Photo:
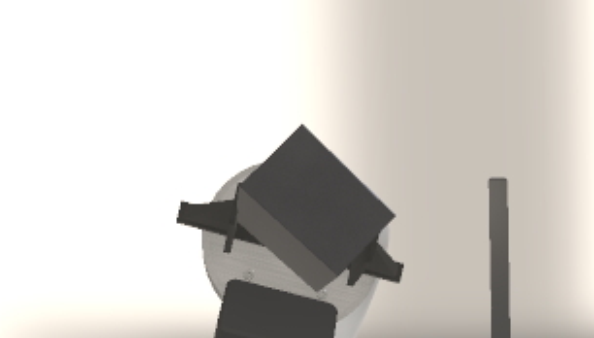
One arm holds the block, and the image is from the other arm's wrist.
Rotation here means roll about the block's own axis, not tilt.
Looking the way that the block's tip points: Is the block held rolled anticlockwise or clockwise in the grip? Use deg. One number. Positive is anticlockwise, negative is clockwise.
29
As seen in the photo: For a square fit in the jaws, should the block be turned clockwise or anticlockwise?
anticlockwise
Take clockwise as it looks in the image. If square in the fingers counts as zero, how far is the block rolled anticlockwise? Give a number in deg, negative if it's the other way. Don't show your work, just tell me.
-29
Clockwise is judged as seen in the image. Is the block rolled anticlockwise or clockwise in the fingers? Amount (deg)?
29° clockwise
